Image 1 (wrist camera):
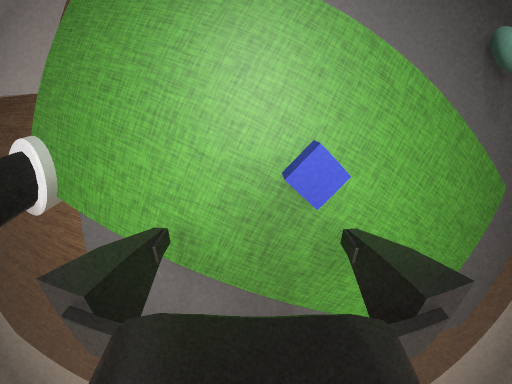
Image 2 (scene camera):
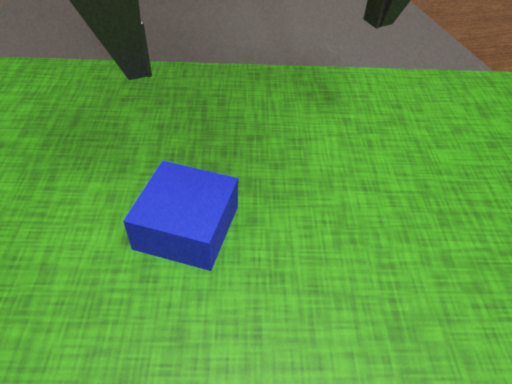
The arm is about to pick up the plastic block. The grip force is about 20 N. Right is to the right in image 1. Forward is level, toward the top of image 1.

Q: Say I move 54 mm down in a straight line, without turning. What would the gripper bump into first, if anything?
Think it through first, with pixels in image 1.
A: Path of the gripper's tip: (255, 238) to (255, 198)
Height above the table: 66 mm to 12 mm
After 48 mm, a finger hits the plastic block at (319, 207).
Answer: The plastic block
